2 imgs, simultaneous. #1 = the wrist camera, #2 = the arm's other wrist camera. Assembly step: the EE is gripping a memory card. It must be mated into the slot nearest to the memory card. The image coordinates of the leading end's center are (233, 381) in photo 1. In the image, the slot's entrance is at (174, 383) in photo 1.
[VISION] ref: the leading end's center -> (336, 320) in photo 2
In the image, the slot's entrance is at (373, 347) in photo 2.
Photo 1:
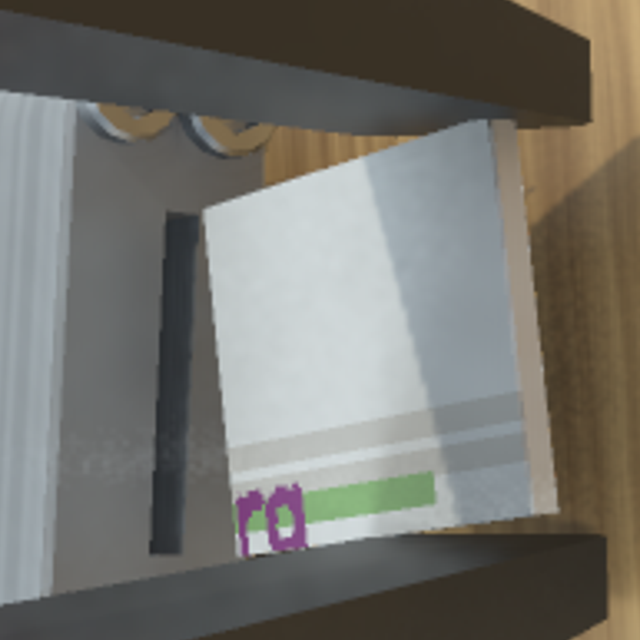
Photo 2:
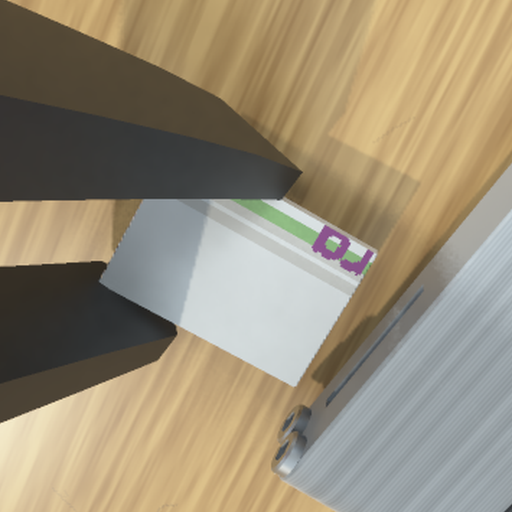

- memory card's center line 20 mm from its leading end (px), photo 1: (405, 341)
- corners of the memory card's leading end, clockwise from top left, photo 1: (201, 210), (229, 210), (264, 553), (236, 556)
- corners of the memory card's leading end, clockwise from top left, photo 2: (378, 250), (377, 254), (295, 387), (296, 381)
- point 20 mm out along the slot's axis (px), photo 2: (259, 273)
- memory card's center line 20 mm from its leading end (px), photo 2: (214, 252)
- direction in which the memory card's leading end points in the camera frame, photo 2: [0.85, 0.49, 0.17]
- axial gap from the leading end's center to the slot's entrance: 6.8 mm
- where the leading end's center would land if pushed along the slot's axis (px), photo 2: (373, 344)
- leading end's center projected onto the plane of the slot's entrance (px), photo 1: (186, 384)
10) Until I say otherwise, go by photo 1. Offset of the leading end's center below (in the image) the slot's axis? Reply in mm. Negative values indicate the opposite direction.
0.1
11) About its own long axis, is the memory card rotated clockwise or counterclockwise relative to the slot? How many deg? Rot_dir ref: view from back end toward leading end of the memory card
6° counterclockwise
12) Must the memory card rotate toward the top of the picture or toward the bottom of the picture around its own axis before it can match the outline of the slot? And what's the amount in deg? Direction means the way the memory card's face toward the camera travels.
6° up
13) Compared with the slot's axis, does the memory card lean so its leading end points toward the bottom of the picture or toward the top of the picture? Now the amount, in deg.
6° down
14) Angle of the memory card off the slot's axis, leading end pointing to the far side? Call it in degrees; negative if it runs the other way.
-4
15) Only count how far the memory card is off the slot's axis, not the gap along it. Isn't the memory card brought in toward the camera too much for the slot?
No
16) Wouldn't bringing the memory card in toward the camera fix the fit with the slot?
Yes
